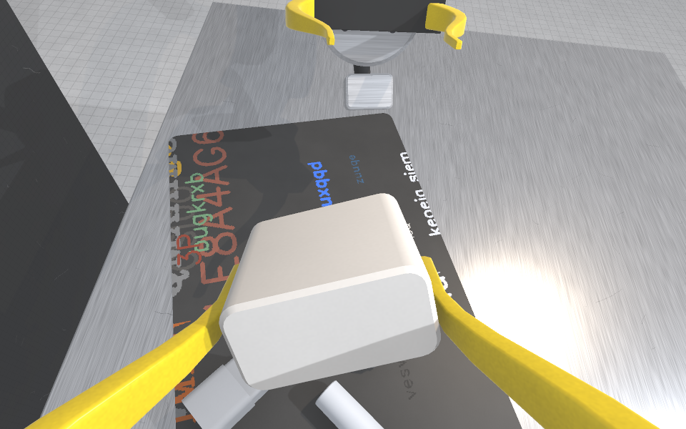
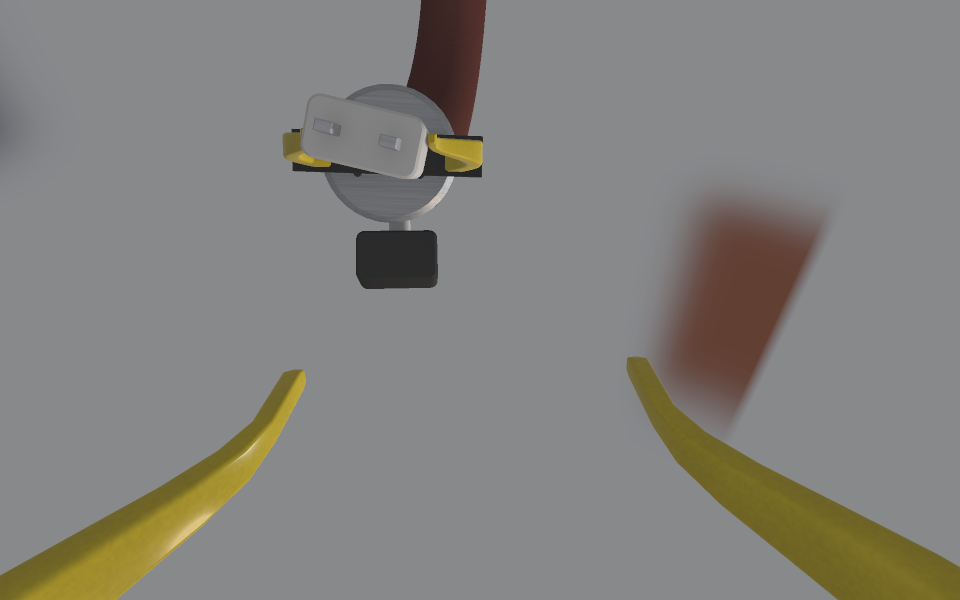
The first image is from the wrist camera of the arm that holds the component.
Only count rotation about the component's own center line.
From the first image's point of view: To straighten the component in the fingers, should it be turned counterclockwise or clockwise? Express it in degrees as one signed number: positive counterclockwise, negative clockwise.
-11.3

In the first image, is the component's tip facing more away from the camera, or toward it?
Away

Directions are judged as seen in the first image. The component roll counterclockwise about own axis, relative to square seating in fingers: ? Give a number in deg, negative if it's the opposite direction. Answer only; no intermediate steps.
11.3
